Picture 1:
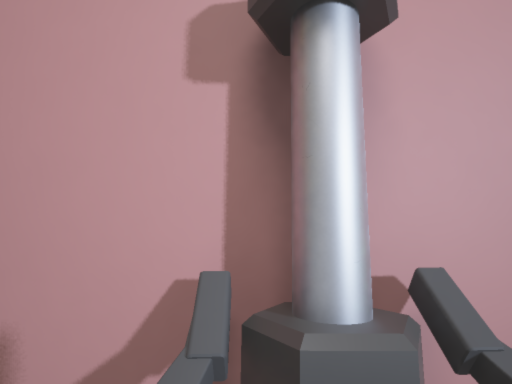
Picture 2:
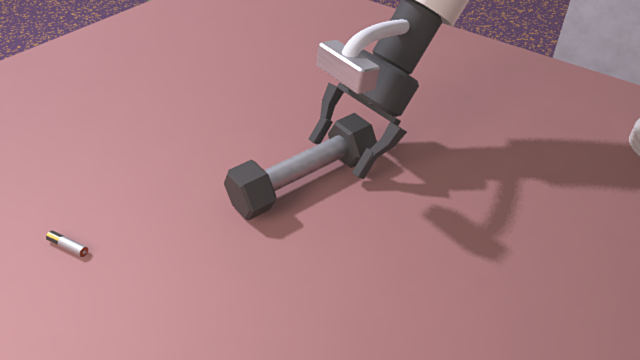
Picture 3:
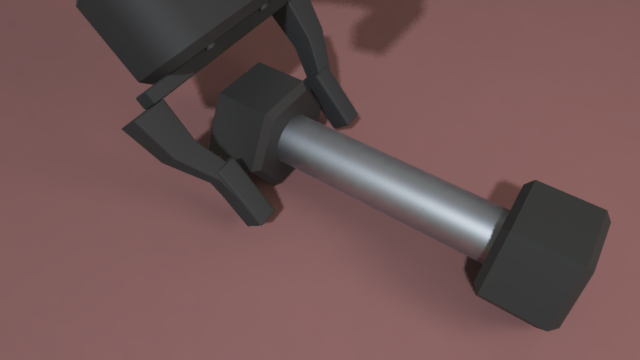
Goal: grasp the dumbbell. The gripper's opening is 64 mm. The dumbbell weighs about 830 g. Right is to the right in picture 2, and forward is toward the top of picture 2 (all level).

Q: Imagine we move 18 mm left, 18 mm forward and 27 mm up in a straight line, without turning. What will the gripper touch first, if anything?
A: The dumbbell
